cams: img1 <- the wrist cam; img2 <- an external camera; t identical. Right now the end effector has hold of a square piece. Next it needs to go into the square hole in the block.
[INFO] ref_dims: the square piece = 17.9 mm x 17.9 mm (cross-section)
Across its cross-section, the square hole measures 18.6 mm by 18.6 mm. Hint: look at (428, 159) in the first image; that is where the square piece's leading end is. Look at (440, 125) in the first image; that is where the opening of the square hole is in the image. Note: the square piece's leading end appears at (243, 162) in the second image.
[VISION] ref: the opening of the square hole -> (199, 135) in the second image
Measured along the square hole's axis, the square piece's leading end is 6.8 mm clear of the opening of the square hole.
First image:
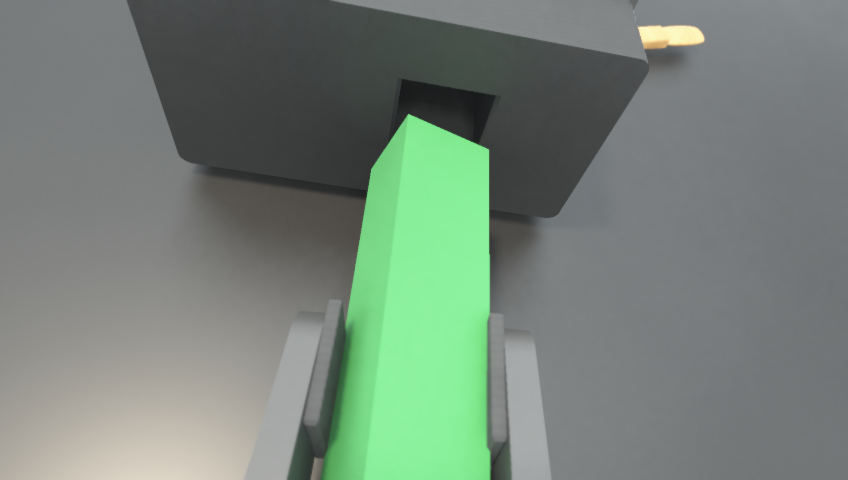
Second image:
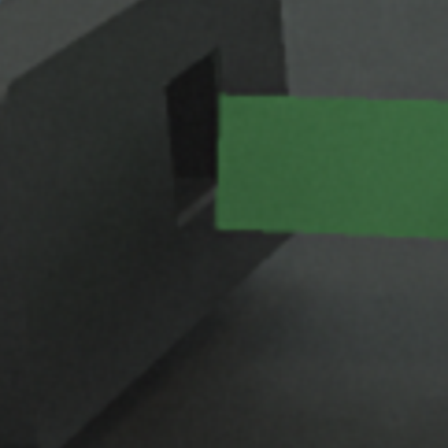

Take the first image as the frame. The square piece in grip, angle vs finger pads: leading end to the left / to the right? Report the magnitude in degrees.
0°
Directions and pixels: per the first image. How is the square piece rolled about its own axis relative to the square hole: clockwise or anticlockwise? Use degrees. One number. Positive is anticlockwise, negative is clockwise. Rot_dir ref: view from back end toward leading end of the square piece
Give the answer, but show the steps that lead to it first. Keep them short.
Across its leading end, its midline runs from (388, 143) to (465, 174)
Matched to the square hole, that would run from (385, 152) to (470, 166)
So it's rolled about 18° clockwise
So: -18
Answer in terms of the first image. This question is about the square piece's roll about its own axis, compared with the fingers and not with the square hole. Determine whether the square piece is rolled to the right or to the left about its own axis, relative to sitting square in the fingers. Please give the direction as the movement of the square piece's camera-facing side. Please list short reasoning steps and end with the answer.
Across its leading end, its midline runs from (388, 143) to (465, 174)
Square in the fingers, that would run from (384, 155) to (471, 163)
So it's rolled about 25° to the right
So: Right
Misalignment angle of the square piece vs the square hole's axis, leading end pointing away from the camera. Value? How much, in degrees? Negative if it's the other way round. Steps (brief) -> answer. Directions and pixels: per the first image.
If it were straight, the square piece would be seen about 47° from end-on
It's seen about 47° from end-on
Its back end leans 47 - 47 = 0°
So: 0
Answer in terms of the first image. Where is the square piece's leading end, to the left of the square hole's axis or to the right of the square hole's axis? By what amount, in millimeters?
1.9 mm left
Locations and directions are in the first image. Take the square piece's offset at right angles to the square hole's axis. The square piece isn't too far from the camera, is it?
Yes, it is.
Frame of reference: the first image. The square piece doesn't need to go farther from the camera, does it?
No, it doesn't.
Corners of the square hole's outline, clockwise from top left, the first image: (401, 82), (495, 98), (473, 162), (390, 149)
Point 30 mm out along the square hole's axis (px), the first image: (431, 245)
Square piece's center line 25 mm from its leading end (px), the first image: (419, 262)
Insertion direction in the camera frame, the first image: [0.07, -0.83, 0.56]
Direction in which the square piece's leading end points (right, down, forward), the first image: [0.07, -0.83, 0.56]
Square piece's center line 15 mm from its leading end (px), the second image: (345, 166)
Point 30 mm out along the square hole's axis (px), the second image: (404, 141)
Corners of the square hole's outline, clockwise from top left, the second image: (167, 88), (218, 52), (229, 179), (179, 220)
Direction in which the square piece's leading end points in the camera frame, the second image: [-0.92, 0.02, 0.39]
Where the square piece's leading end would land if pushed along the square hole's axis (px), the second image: (197, 161)
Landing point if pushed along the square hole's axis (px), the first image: (430, 135)
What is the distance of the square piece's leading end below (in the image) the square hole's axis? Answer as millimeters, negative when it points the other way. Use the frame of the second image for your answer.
3.6
